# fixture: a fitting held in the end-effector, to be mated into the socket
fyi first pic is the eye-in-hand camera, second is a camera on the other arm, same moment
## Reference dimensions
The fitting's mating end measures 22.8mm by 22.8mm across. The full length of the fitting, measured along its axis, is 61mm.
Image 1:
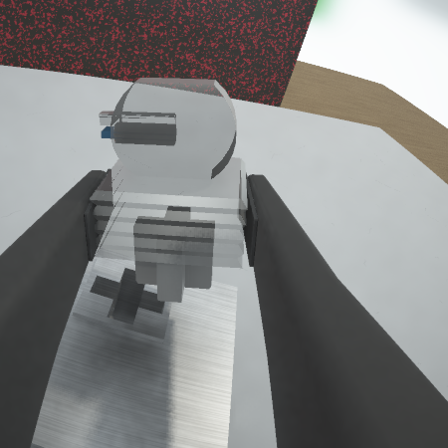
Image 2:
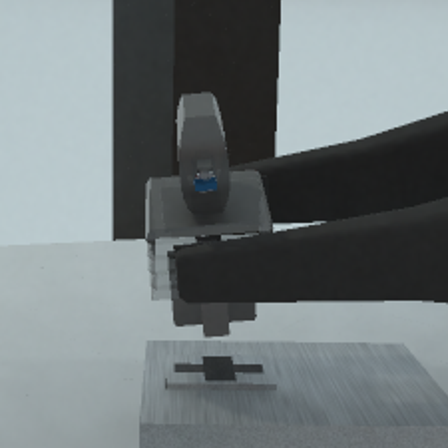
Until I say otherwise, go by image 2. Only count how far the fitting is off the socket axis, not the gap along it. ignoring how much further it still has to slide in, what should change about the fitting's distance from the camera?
make it closer

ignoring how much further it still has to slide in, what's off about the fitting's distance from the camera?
it's too far

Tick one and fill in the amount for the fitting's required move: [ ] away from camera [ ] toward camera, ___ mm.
Toward camera, 12.5 mm

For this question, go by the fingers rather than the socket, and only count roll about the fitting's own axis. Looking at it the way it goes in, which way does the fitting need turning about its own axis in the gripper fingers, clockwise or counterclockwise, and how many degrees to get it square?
4° counterclockwise

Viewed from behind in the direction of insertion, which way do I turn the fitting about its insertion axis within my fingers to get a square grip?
Anticlockwise

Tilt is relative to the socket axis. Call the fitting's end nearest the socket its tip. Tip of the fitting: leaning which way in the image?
Right

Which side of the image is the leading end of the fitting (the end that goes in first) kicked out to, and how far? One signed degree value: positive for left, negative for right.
-5°

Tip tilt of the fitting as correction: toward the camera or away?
As correction, the tip should be tilted 15° toward the camera.

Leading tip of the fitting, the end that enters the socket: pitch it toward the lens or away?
Toward the lens

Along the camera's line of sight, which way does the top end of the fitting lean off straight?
Toward the camera

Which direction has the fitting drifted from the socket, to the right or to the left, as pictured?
It has drifted to the left.

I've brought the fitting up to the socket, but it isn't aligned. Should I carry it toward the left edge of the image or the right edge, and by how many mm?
The right edge, 1.5 mm
